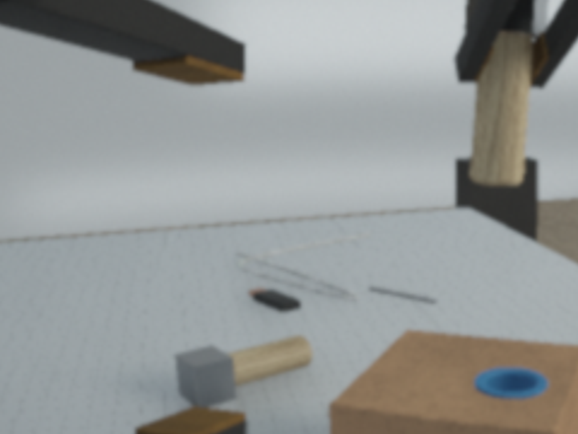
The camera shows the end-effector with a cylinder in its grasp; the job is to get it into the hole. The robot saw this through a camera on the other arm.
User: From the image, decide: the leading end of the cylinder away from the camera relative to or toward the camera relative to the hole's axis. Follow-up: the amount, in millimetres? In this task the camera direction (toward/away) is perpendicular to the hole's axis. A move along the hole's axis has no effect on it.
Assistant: Can't tell exactly from this view: probably between 7.0 mm toward and 4.0 mm away. I'd look again from closer, or from another side.
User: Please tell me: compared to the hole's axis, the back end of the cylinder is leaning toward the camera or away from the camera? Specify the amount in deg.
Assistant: Away, 2°
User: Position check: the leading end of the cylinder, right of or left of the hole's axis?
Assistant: Left
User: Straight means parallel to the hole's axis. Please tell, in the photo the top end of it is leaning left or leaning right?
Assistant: right
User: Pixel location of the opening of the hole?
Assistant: [511, 380]
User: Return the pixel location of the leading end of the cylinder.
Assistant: [495, 182]
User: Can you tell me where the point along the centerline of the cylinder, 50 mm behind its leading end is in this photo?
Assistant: [505, 45]
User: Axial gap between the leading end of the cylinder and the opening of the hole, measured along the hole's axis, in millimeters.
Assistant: 80.0 mm
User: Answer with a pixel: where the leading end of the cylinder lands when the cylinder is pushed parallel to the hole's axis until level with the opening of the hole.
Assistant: [493, 385]
